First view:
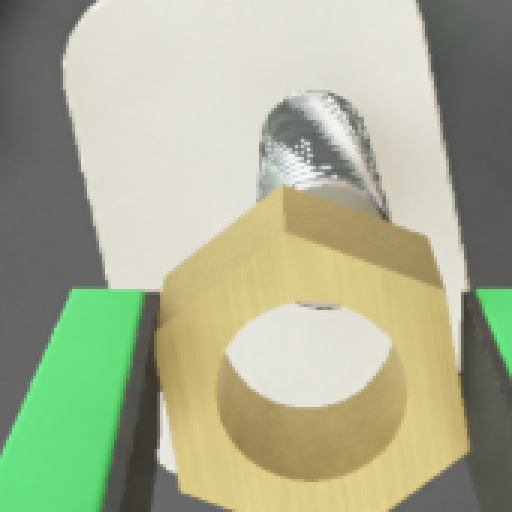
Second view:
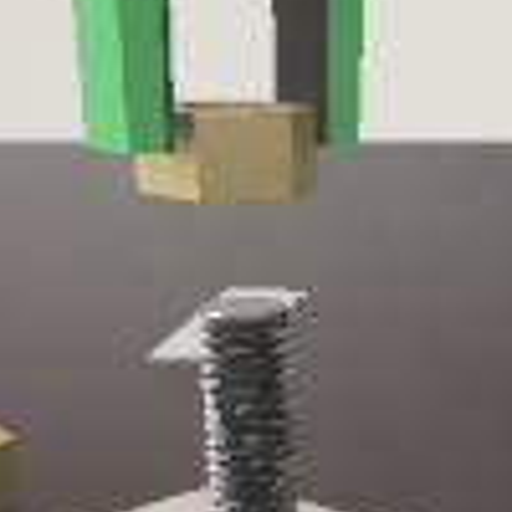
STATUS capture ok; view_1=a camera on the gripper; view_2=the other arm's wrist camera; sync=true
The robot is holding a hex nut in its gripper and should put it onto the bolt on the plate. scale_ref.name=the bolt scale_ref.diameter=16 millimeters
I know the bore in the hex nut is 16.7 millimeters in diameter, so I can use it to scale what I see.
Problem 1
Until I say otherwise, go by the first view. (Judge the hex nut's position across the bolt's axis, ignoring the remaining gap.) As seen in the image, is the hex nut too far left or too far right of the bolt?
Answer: Too far left

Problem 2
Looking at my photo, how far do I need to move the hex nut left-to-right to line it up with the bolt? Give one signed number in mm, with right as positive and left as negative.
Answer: +2.5 mm

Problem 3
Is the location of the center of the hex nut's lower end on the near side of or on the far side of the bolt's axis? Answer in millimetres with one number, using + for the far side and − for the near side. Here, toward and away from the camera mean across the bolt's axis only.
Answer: 0.5

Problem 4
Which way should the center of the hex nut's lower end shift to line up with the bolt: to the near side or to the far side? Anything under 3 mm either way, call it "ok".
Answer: ok

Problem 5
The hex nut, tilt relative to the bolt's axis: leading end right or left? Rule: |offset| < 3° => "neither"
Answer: neither

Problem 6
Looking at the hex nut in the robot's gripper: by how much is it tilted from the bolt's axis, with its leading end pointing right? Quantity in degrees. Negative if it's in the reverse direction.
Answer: 0
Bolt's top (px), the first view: [325, 246]
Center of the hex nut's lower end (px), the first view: [307, 326]
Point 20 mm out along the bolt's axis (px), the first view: [332, 321]
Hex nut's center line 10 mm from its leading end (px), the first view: [310, 373]
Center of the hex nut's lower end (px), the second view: [230, 191]
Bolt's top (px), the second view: [245, 305]
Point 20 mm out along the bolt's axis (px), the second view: [240, 187]
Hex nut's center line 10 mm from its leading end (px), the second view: [227, 129]
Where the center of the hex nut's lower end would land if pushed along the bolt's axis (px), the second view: [235, 308]
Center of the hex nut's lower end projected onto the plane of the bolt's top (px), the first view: [303, 252]

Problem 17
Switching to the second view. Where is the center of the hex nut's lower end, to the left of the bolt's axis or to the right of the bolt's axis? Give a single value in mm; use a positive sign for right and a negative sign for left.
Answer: -1.7

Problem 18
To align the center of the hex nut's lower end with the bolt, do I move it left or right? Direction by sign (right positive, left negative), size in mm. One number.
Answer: 1.7
